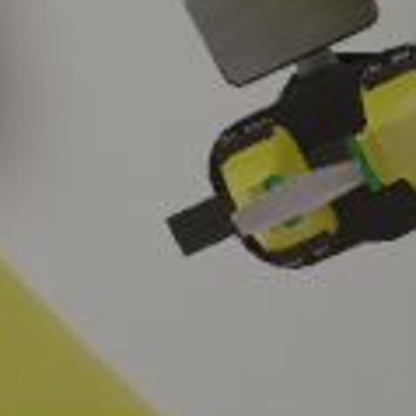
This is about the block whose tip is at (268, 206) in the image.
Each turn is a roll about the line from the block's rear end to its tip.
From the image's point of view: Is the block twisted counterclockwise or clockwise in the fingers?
Counterclockwise
